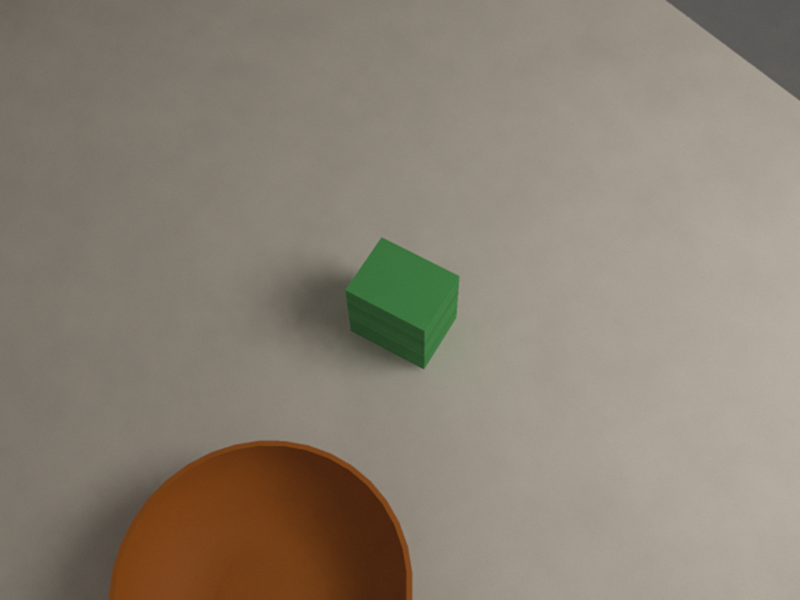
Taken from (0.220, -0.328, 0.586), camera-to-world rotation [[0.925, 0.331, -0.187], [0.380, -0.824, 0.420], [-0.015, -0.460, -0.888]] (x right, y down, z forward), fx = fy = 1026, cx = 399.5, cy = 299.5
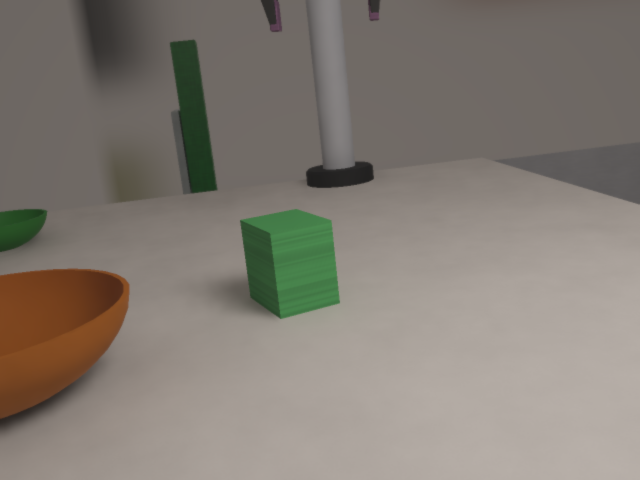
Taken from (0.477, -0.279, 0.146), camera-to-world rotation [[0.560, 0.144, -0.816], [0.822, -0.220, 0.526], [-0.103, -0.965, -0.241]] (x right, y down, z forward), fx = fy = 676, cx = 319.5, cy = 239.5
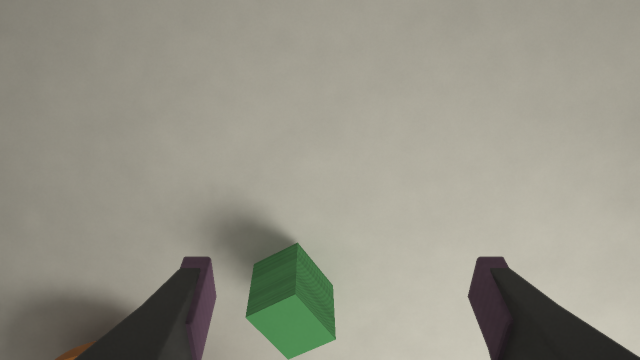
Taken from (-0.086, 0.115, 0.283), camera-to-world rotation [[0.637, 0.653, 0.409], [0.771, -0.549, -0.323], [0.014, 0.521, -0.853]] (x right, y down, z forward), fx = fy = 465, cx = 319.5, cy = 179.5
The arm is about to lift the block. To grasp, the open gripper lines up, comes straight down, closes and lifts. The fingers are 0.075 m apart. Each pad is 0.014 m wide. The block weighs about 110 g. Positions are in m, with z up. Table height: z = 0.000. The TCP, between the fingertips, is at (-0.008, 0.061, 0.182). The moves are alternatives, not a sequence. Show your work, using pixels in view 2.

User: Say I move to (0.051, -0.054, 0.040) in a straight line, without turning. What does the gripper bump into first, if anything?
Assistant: Path of the gripper's tip: (325, 25) to (260, 228)
Height above the table: 0.182 m to 0.040 m
Nothing is in the way.
Answer: Nothing

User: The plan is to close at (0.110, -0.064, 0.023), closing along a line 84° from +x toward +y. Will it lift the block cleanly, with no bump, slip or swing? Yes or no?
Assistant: Open fingertips: (241, 281) and (344, 255)
Their height above the table: 0.023 m
Way in: clear.
The fingers overlap it by 0.032 m from their tips.
Width at the pads: 0.041 m
Once gripped, the pads press on it head-on.
Weight: about 110 g
Center of mass: (289, 260), 0.004 m horizontally from the middle of where it's gripped
The pads can hold that.
Answer: Yes
